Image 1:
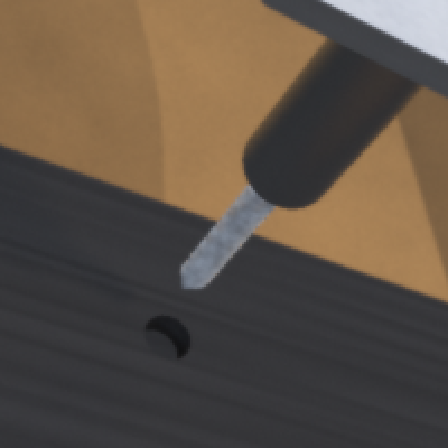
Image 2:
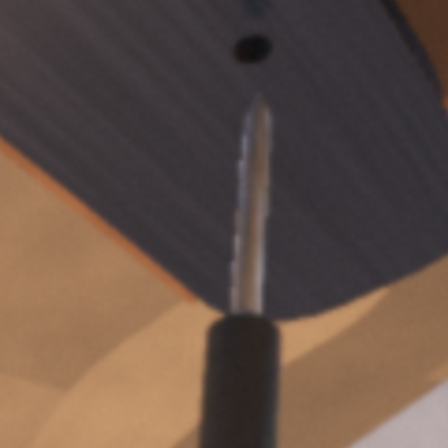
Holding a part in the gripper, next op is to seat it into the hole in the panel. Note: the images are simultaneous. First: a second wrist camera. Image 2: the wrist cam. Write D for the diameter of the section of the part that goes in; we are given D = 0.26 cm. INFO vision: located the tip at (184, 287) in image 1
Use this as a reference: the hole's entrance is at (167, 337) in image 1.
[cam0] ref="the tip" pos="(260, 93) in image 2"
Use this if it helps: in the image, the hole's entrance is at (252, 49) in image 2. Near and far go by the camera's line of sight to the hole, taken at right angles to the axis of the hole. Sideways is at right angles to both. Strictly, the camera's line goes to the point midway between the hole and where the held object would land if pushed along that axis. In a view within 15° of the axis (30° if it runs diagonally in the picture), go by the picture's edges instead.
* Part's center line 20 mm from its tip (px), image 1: (250, 209)
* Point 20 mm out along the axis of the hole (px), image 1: (268, 225)
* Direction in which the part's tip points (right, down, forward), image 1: [-0.42, 0.30, 0.86]
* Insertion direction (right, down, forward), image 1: [-0.55, 0.47, 0.68]
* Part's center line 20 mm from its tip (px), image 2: (249, 247)
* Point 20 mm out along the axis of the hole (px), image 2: (300, 185)
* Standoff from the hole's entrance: 8.5 mm
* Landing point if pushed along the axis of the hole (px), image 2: (241, 39)
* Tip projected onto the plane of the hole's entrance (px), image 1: (144, 332)
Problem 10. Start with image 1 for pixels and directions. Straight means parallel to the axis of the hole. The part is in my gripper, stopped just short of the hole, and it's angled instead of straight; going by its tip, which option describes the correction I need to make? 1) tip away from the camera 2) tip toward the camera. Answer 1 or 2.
2
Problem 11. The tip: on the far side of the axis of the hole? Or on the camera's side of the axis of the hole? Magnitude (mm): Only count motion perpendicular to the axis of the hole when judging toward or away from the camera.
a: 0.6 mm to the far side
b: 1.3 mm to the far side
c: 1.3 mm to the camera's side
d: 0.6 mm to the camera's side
c
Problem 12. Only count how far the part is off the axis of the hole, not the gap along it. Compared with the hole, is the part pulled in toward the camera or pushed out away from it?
Pulled in
